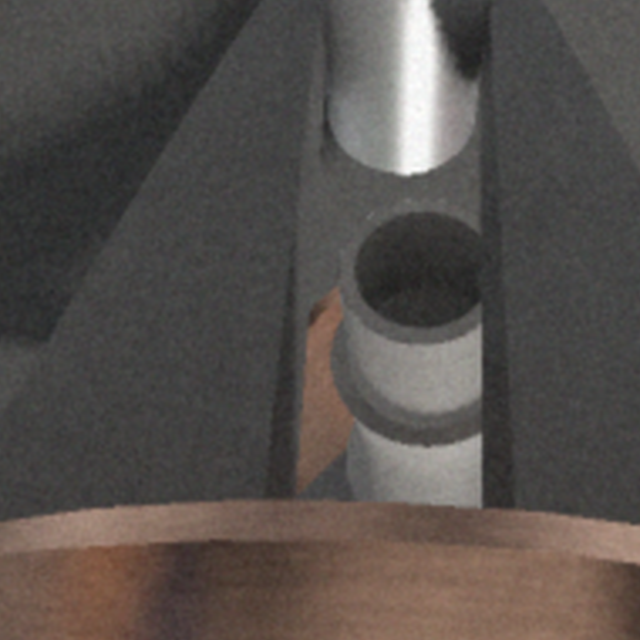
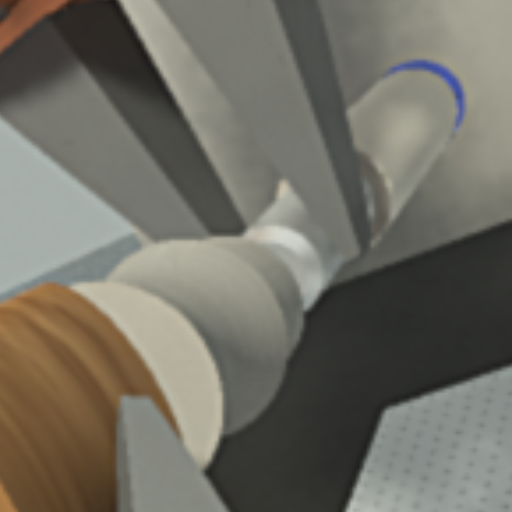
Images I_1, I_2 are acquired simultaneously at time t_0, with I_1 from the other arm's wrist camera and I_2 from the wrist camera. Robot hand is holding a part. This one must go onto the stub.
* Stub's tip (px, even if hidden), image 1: [401, 121]
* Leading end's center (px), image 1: [422, 267]
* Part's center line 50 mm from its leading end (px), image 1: [434, 457]
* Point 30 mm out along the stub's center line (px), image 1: [397, 255]
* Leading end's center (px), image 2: [228, 310]
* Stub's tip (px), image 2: [269, 277]
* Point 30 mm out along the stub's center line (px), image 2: [216, 340]
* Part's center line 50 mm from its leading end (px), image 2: [103, 401]
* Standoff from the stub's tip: 28.0 mm
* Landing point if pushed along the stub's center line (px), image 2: [278, 254]
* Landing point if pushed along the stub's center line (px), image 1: [431, 141]

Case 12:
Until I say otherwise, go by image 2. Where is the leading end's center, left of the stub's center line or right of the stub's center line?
Right

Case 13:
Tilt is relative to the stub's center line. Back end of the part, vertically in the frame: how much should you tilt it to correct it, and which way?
7°, down

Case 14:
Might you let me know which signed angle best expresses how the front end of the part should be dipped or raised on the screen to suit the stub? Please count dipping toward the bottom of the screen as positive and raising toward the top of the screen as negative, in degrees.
-7°

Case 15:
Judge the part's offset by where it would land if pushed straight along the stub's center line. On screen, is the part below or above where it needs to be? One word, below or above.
above

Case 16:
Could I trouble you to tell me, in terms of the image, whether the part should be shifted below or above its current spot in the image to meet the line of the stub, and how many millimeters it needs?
Below, 4.1 mm

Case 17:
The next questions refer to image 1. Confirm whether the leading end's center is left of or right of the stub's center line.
Right

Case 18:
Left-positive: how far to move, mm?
3.4 mm
